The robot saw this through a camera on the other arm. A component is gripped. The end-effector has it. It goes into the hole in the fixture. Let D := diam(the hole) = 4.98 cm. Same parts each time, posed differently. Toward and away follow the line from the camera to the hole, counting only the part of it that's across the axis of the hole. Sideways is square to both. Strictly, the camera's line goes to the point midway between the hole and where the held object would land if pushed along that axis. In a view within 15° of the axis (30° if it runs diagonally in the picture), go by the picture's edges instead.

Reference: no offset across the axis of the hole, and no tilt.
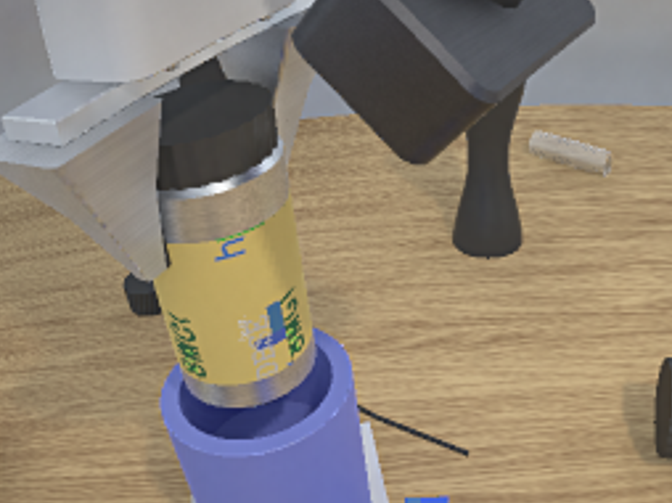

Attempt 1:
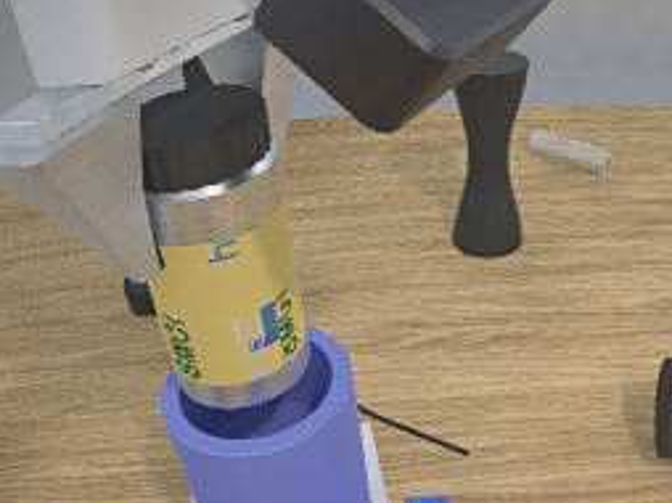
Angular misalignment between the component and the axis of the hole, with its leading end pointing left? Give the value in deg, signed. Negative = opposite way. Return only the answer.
0
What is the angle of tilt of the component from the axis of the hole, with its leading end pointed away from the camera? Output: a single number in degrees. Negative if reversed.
0

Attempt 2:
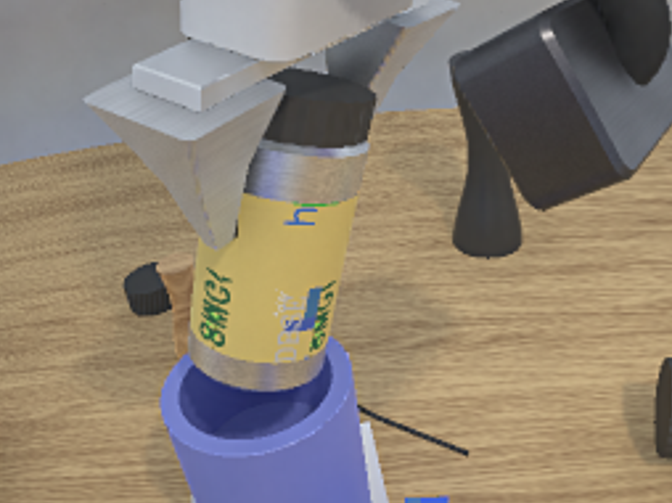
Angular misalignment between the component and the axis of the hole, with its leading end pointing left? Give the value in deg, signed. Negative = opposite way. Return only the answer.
19
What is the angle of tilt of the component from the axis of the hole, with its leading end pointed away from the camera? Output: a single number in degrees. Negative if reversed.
-6

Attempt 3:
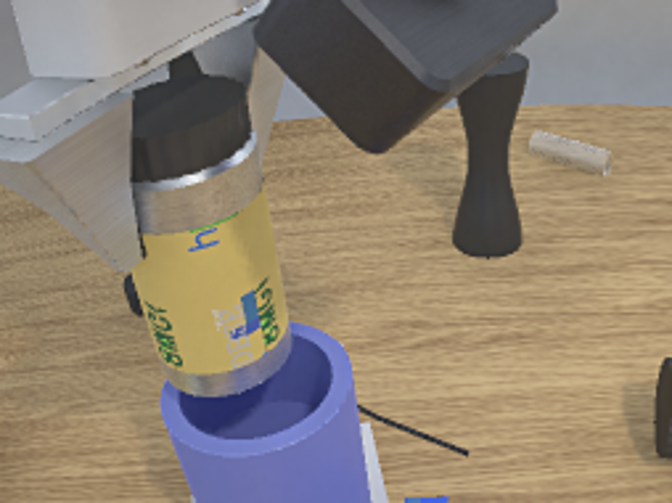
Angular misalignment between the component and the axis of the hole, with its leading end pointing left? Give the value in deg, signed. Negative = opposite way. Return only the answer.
0
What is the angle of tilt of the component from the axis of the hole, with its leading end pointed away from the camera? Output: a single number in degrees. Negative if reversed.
0

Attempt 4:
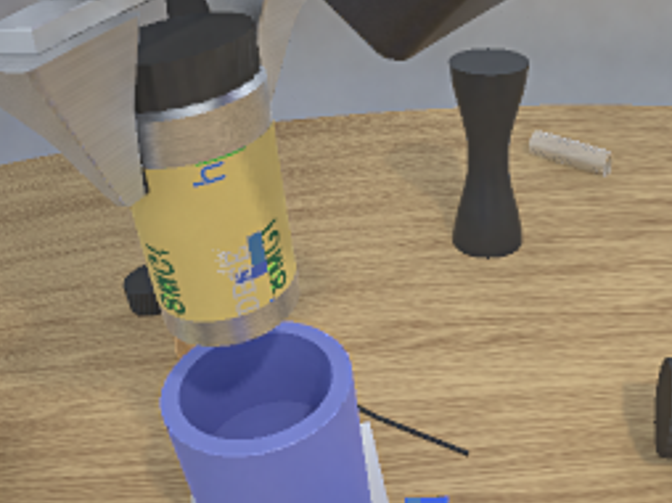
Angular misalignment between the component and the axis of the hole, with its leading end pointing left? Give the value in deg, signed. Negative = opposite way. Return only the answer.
0
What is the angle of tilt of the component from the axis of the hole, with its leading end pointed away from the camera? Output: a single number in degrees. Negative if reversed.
0

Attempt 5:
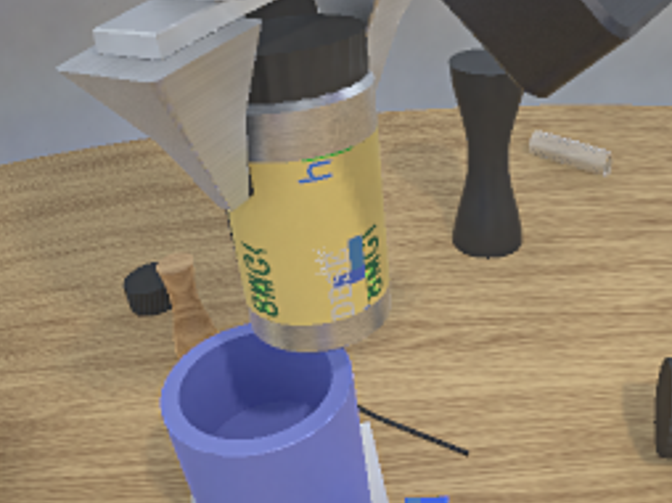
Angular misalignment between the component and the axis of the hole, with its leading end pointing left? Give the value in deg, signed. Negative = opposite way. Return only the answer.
1
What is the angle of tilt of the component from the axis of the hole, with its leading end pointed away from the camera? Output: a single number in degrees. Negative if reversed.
-4

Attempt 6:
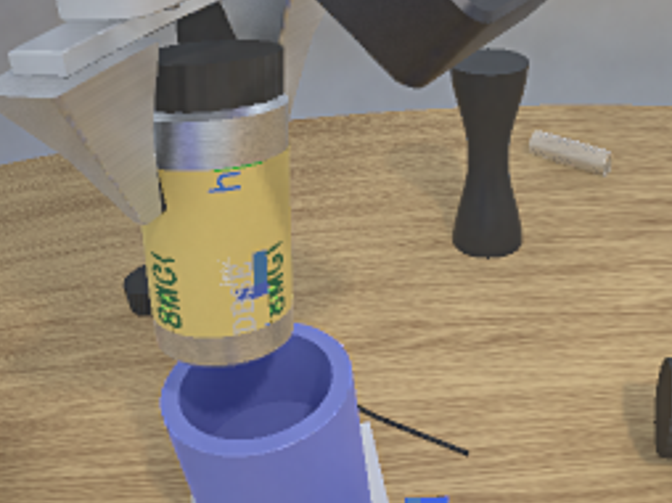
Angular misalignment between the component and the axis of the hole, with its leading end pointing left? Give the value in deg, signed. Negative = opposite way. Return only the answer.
8
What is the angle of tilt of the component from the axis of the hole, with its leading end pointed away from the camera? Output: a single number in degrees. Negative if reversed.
-8

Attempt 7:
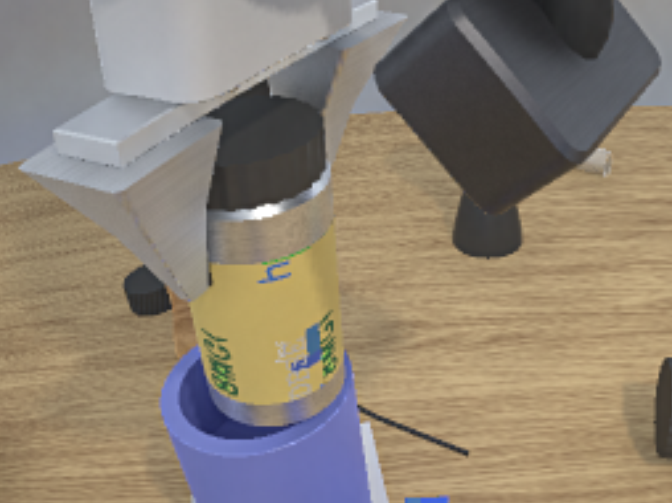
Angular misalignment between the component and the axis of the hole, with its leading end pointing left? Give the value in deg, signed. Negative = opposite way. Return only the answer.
3
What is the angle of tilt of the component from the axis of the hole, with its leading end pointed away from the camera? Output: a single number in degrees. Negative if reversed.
2
